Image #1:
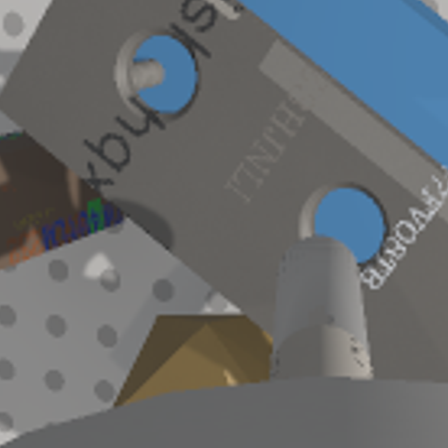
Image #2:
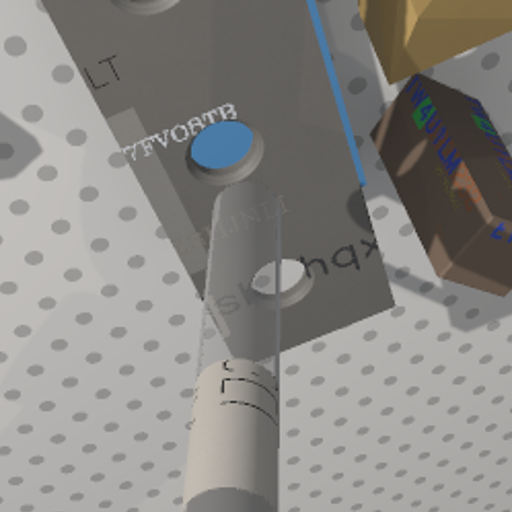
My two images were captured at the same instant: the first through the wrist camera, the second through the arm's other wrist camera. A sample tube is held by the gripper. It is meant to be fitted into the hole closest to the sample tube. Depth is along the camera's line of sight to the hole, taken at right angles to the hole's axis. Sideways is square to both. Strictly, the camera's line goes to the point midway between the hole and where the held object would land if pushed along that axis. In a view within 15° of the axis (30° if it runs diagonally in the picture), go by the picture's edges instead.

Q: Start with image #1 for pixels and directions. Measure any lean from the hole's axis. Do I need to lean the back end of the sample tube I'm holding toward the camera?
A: No.
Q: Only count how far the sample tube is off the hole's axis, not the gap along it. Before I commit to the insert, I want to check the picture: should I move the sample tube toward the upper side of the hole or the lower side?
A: Move it toward the upper side in the picture.
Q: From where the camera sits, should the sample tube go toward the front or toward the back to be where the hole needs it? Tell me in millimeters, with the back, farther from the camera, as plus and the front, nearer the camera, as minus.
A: +1.0 mm
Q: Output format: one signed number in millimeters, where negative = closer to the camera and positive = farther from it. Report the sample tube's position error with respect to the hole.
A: -1.0
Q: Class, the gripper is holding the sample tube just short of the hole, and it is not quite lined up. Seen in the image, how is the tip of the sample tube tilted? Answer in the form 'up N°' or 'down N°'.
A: up 11°
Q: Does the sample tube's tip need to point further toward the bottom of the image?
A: Yes
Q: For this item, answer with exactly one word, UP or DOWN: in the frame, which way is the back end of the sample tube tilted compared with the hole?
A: DOWN
